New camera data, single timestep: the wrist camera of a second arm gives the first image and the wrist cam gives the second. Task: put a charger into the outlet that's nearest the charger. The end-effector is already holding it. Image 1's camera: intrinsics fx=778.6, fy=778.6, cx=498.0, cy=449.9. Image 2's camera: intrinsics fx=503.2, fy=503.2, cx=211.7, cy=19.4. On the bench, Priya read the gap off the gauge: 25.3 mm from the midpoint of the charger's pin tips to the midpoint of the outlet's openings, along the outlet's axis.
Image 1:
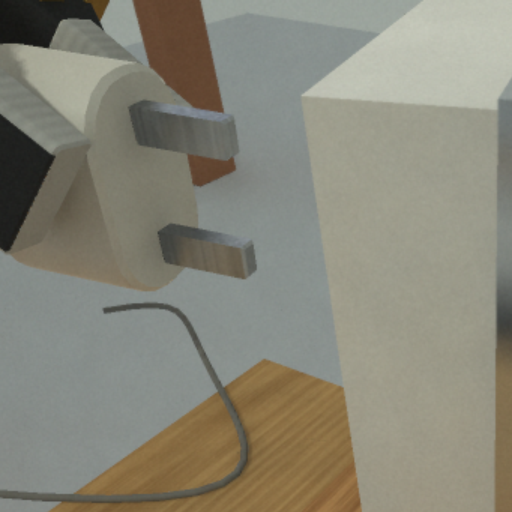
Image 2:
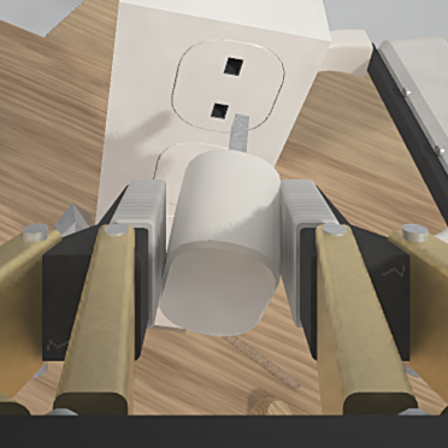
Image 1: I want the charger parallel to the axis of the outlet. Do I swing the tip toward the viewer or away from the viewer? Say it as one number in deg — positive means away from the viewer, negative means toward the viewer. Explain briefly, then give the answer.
Tip at (242, 202)
30 mm back along its center line: (93, 174)
If it were straight, that would be at (86, 188)
The difference has a component of 6.4 px away from the viewer
At about 3.71 px/mm, that's 6.4 / 3.71 = 1.7 mm
Its rear end leans asin(1.7 / 30) = 3° that way, so its tip points toward the viewer
Answer: 3
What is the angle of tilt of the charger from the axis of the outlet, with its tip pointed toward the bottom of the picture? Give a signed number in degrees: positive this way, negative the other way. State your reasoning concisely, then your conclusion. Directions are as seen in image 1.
Tip at (242, 202)
30 mm back along its center line: (93, 174)
If it were straight, that would be at (86, 188)
The difference has a component of 14.8 px toward the top of the picture
At about 5.81 px/mm, that's 14.8 / 5.81 = 2.5 mm
Its rear end leans asin(2.5 / 30) = 5° that way, so its tip points toward the bottom of the picture
Answer: 5
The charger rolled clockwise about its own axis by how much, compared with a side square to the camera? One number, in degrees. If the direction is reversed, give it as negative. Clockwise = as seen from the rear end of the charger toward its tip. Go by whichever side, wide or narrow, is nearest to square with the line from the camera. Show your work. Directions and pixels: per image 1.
Across its tip, its midline runs from (229, 118) to (253, 275)
Square to the camera, that would run from (250, 116) to (234, 283)
So it's rolled about 27° clockwise
Answer: 27
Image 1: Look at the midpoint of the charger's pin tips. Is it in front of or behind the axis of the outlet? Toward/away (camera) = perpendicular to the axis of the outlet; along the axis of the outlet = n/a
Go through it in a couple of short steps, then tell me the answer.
Image 1: tip at (242, 202), outlet at (385, 222)
Image 2: tip at (232, 146), outlet at (226, 89)
Let g be the gap along the axis, d the offset away from image 1's camera, and s the offset downward in image 1
s ≈ -1.3 mm
In image 1 it looks 24.9 mm out along the axis: 0.95 g - 0.3 d = 24.9
In image 2 it looks 2.3 mm across the axis (right is positive): -0.97 d + 0.24 s = 2.3
Solving: g = 25.4 mm, d = -2.7 mm
Answer: in front
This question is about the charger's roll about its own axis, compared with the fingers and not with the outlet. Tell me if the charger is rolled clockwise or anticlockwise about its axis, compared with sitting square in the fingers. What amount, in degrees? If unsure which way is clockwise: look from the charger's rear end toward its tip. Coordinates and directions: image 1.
clockwise, 11°
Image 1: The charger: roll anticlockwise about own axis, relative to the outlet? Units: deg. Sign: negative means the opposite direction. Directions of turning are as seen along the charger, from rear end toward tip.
1
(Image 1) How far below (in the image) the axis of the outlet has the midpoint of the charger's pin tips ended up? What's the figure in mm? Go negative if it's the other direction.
-1.3
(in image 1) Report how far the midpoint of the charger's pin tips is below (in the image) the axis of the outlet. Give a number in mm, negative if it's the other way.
-1.3
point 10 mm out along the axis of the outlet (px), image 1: (330, 217)
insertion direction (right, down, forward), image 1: [0.98, 0.13, -0.14]
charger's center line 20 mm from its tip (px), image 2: (225, 204)
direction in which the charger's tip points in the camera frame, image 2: [0.12, -0.55, 0.83]
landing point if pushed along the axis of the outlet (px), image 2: (233, 86)
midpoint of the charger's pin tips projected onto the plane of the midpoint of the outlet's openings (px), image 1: (381, 215)
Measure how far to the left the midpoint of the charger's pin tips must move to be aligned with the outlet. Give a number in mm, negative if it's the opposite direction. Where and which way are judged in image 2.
2.3
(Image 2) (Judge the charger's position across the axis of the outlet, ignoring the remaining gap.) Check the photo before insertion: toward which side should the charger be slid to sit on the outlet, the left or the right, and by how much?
The left, 2.3 mm
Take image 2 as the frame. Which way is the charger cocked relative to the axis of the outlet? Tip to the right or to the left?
right
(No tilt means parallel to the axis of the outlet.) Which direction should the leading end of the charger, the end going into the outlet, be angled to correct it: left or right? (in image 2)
left
